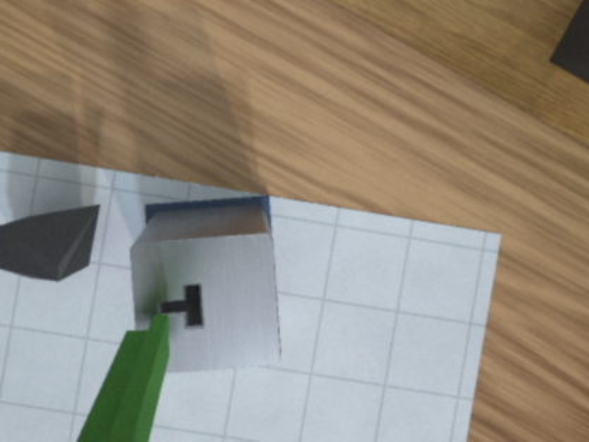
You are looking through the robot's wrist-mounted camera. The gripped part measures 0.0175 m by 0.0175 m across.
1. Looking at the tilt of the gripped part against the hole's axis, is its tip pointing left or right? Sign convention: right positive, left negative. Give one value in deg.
0
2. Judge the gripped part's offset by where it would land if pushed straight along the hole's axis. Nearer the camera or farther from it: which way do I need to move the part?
Nearer the camera.
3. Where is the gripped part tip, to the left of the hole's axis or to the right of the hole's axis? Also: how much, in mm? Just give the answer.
9.6 mm left
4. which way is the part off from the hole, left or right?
left
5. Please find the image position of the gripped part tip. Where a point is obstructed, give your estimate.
(147, 335)
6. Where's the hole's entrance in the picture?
(180, 307)
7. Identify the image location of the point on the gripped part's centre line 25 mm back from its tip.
(133, 377)
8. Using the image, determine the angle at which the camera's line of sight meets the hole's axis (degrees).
28
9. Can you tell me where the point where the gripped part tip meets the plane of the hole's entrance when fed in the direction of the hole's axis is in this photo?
(150, 327)
